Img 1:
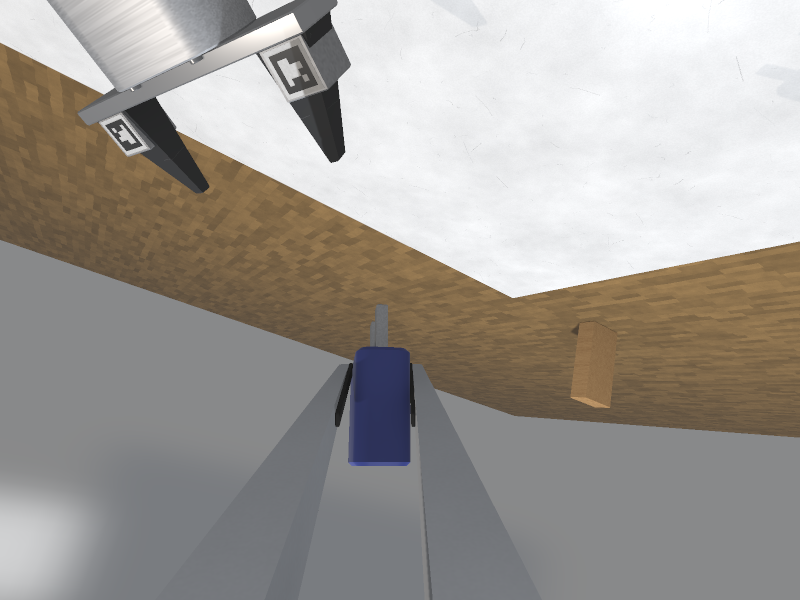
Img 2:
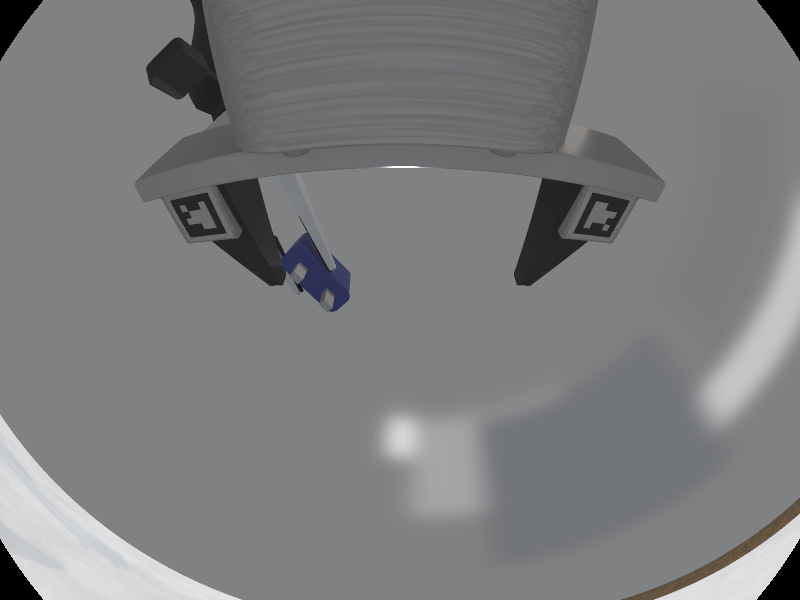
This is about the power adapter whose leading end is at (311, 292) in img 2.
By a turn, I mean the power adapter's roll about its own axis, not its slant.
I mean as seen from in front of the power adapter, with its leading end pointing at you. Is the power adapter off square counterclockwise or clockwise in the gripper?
counterclockwise
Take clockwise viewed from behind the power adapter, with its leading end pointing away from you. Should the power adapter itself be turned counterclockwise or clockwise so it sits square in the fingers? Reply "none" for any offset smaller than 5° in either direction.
counterclockwise
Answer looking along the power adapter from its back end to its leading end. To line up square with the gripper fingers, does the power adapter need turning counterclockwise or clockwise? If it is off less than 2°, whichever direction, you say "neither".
counterclockwise
